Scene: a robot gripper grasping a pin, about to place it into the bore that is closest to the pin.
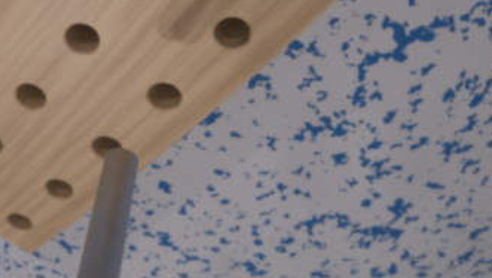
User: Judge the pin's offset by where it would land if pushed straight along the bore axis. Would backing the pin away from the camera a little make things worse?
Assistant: No
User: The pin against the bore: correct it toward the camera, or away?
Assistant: away
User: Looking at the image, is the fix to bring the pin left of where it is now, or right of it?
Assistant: The fix is to bring it right.
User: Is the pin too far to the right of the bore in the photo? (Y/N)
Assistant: N
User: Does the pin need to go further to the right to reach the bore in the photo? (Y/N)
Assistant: Y
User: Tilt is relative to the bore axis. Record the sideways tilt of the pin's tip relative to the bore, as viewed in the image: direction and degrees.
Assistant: Left, 3°
